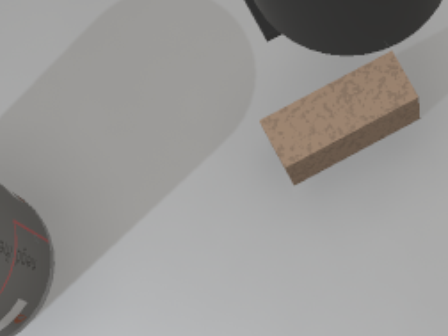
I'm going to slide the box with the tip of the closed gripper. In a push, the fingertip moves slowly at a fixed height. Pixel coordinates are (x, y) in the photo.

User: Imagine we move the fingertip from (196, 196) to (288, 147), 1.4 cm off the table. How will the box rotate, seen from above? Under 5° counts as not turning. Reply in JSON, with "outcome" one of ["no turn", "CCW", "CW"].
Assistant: {"outcome": "no turn"}
